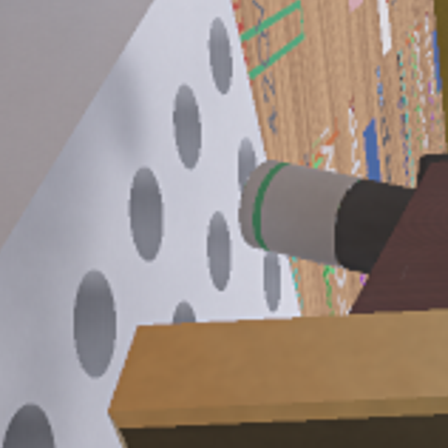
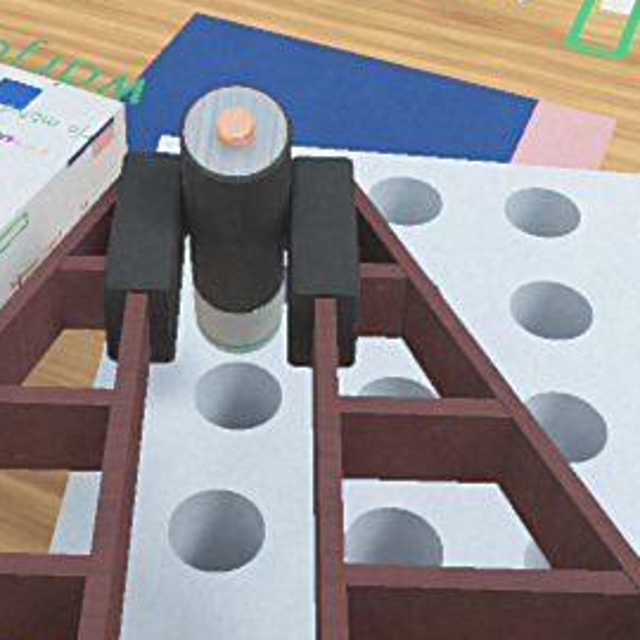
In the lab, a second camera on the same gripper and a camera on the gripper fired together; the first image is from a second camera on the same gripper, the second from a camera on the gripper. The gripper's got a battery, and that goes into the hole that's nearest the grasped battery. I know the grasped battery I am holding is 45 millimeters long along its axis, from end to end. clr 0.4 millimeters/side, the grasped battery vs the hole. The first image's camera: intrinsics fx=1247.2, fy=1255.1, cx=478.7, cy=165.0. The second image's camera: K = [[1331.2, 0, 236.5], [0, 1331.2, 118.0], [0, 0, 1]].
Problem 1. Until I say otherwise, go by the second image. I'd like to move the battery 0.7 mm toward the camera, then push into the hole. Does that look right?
Not yet. Tilt the battery's tail end 22.1 deg away from the camera, pivoting on its tip. Then make that move, and push it straight in.
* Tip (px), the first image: [262, 203]
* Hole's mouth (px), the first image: [147, 213]
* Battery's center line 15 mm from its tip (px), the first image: [374, 227]
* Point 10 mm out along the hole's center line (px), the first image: [229, 209]
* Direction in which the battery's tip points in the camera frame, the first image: [-0.91, -0.17, 0.38]
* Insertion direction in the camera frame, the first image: [-0.99, 0.06, 0.09]
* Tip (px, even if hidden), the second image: [238, 314]
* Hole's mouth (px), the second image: [237, 395]
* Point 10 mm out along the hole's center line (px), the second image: [238, 339]
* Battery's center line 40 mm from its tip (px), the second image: [235, 151]
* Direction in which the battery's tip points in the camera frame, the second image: [0.01, 0.51, 0.86]
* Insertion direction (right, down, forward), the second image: [-0.01, 0.80, 0.61]
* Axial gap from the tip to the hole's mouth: 13.7 mm
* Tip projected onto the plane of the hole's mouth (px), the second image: [238, 390]
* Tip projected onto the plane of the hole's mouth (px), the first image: [148, 210]

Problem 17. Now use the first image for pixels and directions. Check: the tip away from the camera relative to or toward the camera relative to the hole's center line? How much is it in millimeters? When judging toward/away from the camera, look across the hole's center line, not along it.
Away, 0.6 mm
